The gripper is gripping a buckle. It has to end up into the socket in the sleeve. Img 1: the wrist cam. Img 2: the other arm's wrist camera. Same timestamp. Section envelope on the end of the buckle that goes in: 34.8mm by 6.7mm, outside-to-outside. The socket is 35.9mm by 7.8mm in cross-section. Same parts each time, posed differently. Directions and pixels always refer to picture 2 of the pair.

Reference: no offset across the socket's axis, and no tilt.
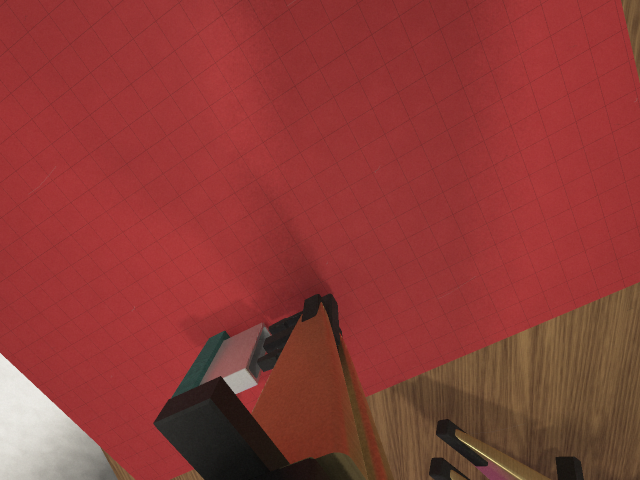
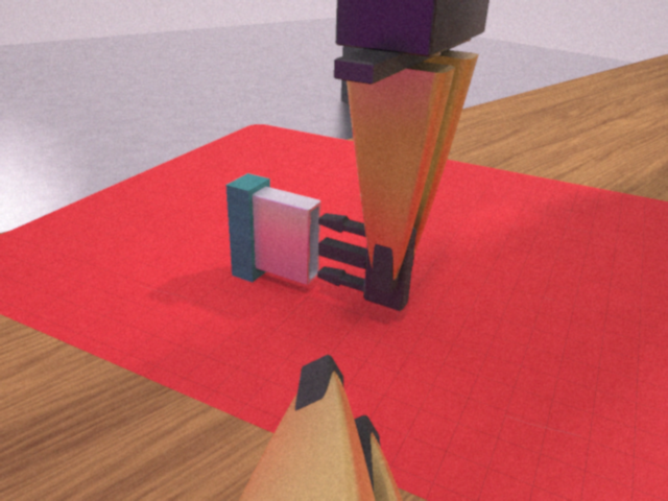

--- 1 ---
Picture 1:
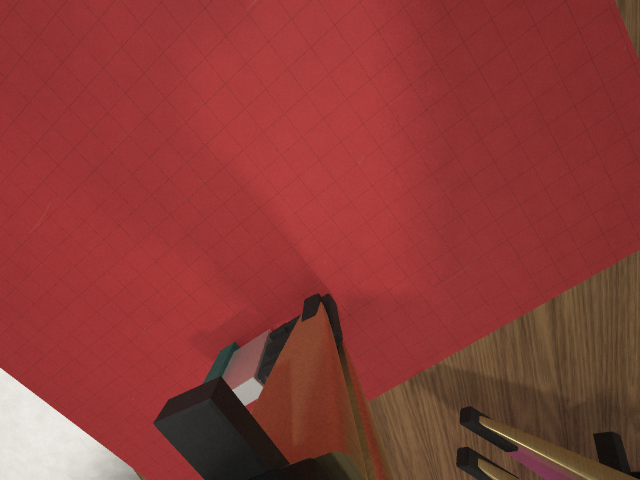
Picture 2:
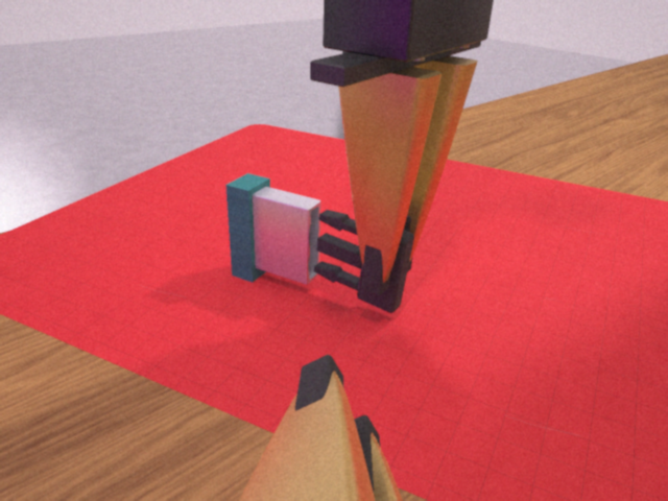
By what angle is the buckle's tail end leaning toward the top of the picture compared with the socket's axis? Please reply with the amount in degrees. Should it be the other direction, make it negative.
-5.7
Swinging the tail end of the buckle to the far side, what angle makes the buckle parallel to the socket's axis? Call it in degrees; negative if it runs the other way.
0.6
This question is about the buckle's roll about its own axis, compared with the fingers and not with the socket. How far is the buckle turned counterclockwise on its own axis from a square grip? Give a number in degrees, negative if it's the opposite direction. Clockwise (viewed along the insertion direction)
-0.5
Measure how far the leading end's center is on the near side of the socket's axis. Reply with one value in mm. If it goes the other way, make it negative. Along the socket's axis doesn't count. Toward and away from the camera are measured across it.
-1
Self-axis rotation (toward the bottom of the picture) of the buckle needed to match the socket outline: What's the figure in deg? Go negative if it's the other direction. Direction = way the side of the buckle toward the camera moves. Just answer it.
0.0
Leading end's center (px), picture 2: (320,241)
